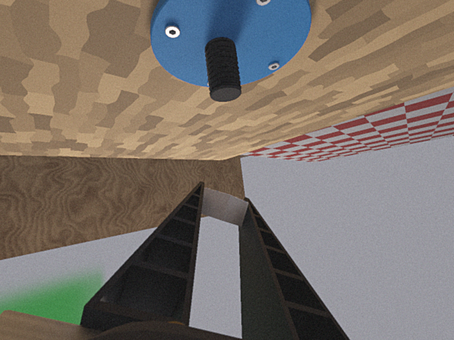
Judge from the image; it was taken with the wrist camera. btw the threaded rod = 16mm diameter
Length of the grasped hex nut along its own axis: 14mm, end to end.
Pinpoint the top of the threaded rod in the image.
(226, 95)

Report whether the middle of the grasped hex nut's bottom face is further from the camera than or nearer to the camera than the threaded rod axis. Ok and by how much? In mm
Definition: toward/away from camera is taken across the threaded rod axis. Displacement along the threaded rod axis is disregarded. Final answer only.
further, 25.4 mm

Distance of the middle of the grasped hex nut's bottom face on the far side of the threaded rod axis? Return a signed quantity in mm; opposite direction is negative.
25.4

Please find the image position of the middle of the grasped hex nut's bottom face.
(224, 195)

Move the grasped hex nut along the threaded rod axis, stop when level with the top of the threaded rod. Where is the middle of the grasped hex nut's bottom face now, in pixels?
(215, 116)

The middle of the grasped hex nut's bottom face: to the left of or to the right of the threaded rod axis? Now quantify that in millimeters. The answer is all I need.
left, 7.2 mm

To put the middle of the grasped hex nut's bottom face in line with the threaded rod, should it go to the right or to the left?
right

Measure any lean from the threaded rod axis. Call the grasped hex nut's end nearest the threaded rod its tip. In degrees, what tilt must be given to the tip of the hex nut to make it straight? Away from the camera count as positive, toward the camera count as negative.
-6°

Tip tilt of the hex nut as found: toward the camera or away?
As found, the tip is tilted 6° away from the camera.

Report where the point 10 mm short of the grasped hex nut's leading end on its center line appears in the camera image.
(218, 212)

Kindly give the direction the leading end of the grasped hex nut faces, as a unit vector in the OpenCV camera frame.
[0.31, -0.93, 0.20]

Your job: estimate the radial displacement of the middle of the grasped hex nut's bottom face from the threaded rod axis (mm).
26.4 mm
